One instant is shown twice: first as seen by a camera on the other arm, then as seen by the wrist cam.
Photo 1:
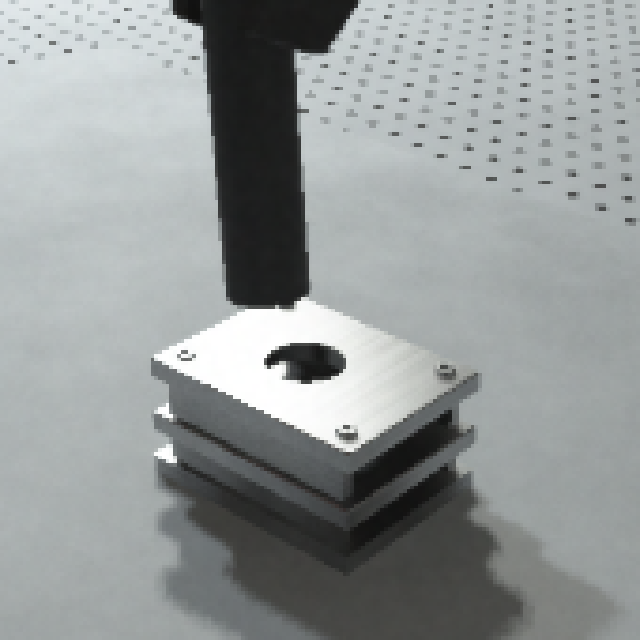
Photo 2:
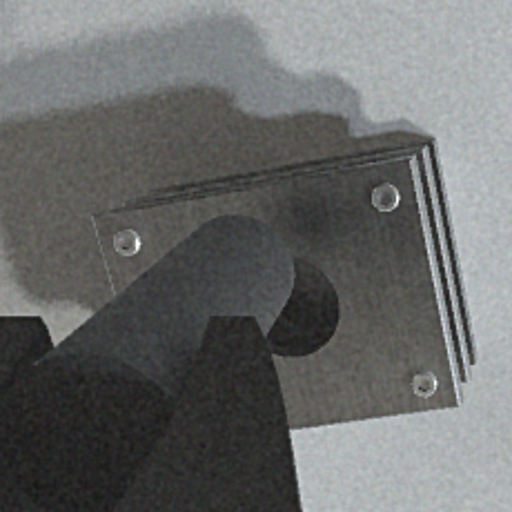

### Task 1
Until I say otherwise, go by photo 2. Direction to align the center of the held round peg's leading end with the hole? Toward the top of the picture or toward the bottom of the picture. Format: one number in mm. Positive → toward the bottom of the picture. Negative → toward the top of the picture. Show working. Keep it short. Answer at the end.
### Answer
Tip at [237, 271], hole at [288, 307]
Gap along the axis ≈ 21.3 mm
Pushed straight in, it lands at [275, 243]
Its miss has a component of 64.0 px toward the top of the picture
Scale that way ≈ 5.68 px/mm
Offset = 64.0 / 5.68 = 11.3 mm
=> +11.3

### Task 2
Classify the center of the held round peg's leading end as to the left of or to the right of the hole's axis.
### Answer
Left

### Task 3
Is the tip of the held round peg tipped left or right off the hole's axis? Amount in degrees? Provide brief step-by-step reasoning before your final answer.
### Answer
Tip at [237, 271]
50 mm back along its center line: [151, 371]
If it were straight, that would be at [103, 371]
The difference has a component of 47.0 px right
At about 8.62 px/mm, that's 47.0 / 8.62 = 5.5 mm
Its rear end leans asin(5.5 / 50) = 6° that way, so its tip points left
=> 6 degrees left
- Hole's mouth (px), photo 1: [305, 362]
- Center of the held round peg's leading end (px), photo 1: [268, 292]
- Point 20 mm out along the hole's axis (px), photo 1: [306, 280]
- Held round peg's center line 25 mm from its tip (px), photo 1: [259, 176]
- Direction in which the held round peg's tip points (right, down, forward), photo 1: [0.06, 0.91, 0.41]
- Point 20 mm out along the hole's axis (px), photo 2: [255, 339]
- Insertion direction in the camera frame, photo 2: [0.11, -0.33, 0.94]
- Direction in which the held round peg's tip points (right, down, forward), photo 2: [0.00, -0.33, 0.94]
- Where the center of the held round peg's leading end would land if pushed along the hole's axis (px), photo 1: [268, 381]
